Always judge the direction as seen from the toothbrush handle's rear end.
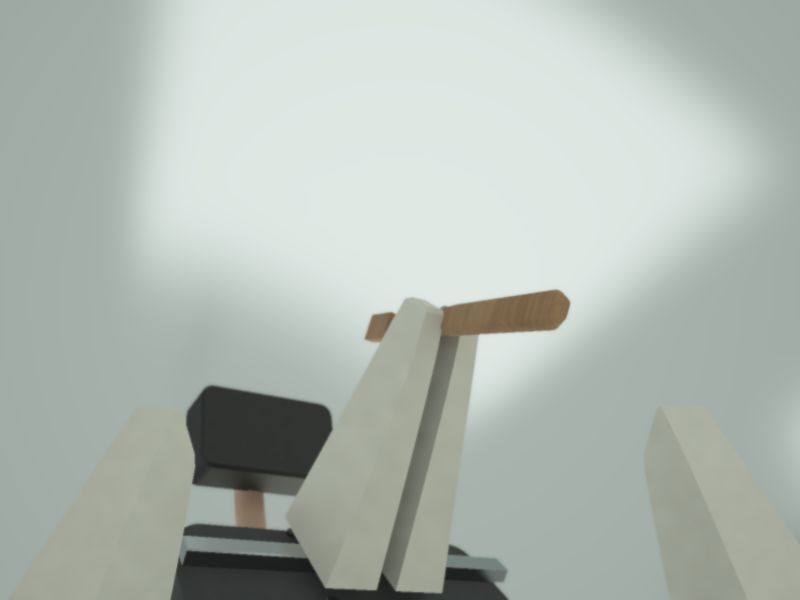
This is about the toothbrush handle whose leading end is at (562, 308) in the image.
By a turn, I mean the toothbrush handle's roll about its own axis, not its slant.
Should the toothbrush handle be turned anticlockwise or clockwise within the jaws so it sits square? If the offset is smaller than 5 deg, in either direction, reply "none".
clockwise
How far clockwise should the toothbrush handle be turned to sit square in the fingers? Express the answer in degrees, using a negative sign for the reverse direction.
8
